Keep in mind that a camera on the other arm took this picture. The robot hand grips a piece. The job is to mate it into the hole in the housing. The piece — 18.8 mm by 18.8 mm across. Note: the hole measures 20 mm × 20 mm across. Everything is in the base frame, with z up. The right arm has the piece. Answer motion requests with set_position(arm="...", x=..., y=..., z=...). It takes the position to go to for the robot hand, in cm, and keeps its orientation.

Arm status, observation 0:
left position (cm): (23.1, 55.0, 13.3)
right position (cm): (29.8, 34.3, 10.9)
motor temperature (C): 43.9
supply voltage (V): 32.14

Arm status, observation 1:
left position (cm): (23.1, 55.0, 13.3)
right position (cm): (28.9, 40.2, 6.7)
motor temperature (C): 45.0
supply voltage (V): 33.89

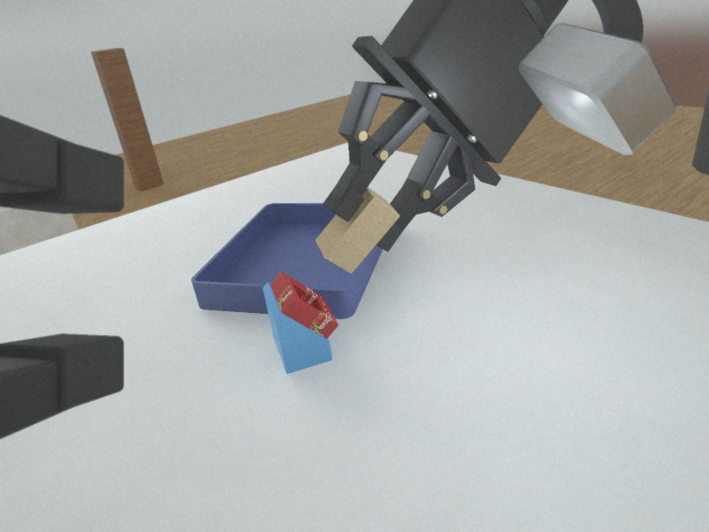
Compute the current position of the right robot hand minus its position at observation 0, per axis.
(-0.9, 5.9, -4.2)
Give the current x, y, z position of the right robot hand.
(28.9, 40.2, 6.7)
